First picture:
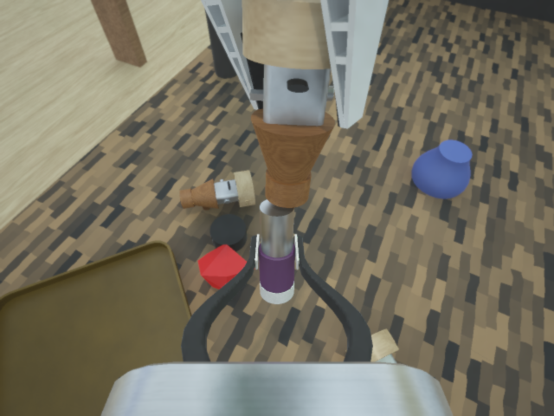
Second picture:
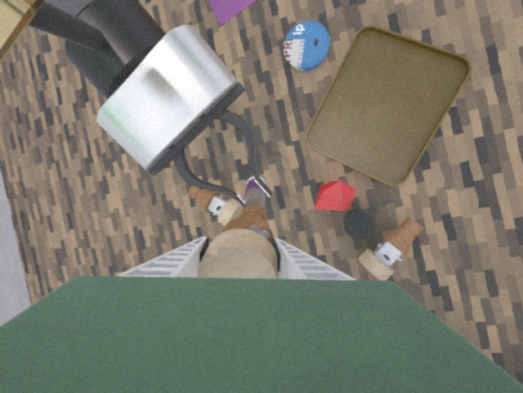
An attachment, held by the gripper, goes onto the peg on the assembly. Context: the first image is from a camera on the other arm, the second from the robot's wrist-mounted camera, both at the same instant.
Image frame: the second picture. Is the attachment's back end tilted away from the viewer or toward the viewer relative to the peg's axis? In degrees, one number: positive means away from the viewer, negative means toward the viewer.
-1

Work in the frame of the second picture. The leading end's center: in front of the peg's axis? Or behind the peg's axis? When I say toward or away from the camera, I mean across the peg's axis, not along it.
Behind

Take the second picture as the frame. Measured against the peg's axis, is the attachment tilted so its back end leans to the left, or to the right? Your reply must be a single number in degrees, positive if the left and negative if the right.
5

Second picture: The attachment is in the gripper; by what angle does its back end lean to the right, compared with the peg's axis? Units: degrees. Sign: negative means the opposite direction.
-5
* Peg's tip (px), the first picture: x=276, y=206
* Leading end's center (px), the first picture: x=286, y=195
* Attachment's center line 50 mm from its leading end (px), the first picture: x=295, y=93
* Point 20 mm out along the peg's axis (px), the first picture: x=276, y=169
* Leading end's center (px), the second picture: x=253, y=217
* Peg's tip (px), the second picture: x=254, y=207
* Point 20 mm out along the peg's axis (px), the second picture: x=254, y=218
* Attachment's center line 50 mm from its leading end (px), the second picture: x=245, y=248
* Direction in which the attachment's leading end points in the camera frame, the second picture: [0.09, -0.33, 0.94]
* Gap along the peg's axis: 4 mm
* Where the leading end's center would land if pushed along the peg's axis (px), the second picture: x=253, y=215
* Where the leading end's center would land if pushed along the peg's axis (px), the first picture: x=286, y=201

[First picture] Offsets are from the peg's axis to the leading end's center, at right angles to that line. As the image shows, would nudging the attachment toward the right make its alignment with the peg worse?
Yes
